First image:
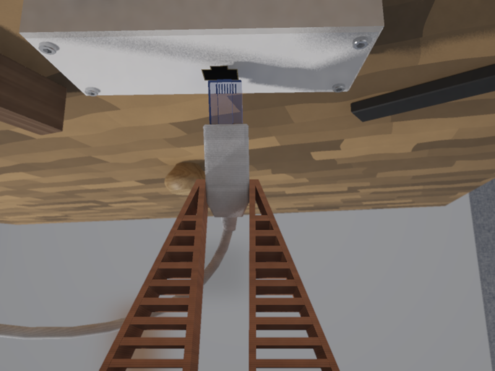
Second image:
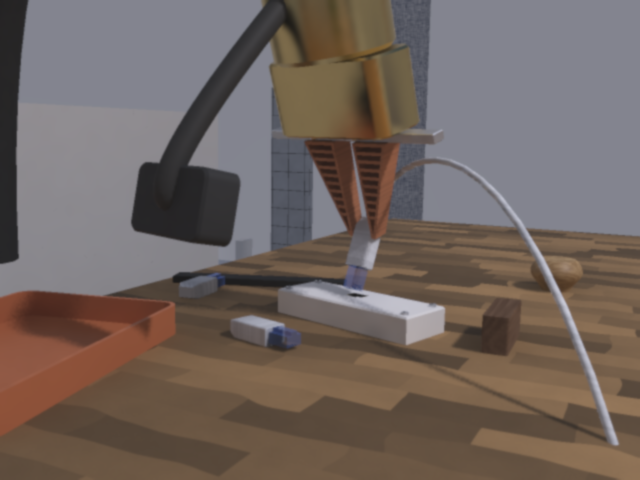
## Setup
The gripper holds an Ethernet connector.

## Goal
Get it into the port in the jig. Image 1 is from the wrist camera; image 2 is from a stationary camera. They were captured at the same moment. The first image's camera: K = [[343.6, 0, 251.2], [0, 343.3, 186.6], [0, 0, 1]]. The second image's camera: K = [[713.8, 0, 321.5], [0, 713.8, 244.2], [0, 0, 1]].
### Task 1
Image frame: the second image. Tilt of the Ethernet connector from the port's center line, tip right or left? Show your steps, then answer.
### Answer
Tip at (352, 289)
30 mm back along its center line: (364, 245)
If it were straight, that would be at (353, 244)
The difference has a component of 10.6 px right
At about 1.52 px/mm, that's 10.6 / 1.52 = 7.0 mm
Its back end leans asin(7.0 / 30) = 13° that way, so its tip points left
Final answer: Left
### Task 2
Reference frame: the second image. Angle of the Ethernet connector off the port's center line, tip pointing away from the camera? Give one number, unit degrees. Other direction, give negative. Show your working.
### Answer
If it were straight, the Ethernet connector would be seen about 78° from end-on
It's seen about 94° from end-on
Its back end leans 94 - 78 = 16° farther from the camera, so its tip points closer to the camera
Final answer: -16
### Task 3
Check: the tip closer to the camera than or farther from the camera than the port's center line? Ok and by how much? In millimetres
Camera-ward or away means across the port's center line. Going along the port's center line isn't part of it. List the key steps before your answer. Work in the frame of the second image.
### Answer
The second image: tip at (352, 289), port at (357, 295)
The first image: tip at (225, 81), port at (220, 74)
Let g be the gap along the axis, d the offset away from the second image's camera, and s the offset to the right in the second image
s ≈ -3.4 mm
In the second image it looks 3.8 mm out along the axis: 0.98 g + 0.22 d = 3.8
In the first image it looks 1.7 mm across the axis (right is positive): 0.72 d - 0.69 s = 1.7
Solving: g = 4.1 mm, d = -0.9 mm
Final answer: Closer, 0.9 mm
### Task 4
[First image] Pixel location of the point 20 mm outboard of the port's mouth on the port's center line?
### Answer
(220, 126)
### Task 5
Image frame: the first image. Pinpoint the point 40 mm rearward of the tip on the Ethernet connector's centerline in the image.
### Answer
(228, 192)
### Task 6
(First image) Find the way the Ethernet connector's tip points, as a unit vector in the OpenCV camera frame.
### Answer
[-0.02, -0.98, -0.18]
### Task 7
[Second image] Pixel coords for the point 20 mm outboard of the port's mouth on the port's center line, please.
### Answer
(358, 265)
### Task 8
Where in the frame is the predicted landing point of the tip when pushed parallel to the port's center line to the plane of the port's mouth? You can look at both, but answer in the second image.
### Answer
(352, 295)
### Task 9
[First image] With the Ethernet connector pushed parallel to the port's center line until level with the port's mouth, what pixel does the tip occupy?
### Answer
(225, 70)
